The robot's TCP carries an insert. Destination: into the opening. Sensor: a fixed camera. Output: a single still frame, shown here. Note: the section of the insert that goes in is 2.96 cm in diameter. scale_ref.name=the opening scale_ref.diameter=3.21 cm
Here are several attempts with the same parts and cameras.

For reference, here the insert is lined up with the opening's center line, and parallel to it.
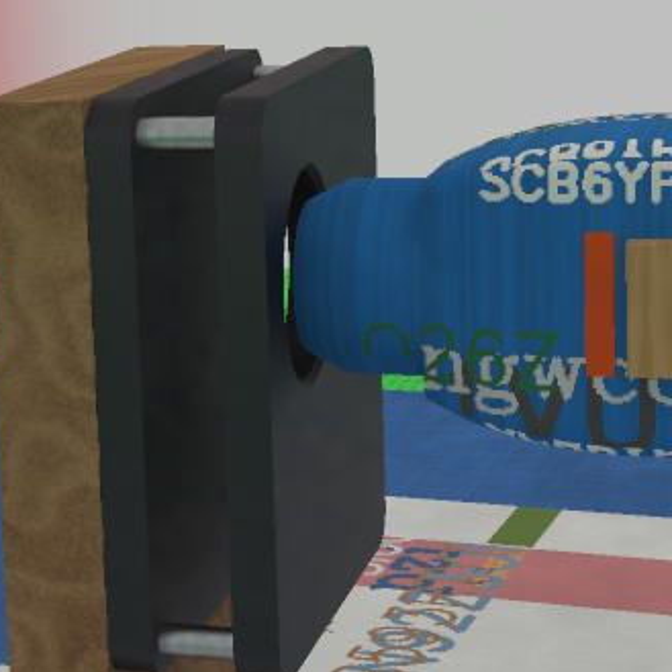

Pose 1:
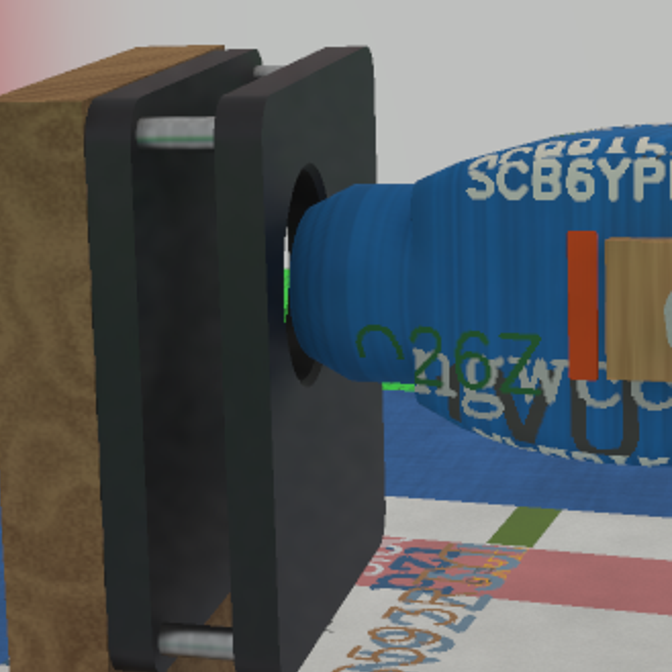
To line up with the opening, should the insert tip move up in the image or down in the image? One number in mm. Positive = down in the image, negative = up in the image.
-0.9

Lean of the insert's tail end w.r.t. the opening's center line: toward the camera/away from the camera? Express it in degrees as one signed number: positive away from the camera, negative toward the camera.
-8

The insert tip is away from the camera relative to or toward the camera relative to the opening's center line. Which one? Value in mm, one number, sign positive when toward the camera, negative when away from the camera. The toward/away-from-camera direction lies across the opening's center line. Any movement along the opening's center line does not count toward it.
2.6

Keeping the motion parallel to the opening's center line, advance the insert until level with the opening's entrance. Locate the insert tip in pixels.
(305, 281)

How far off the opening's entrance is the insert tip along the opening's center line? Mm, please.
1.7 mm
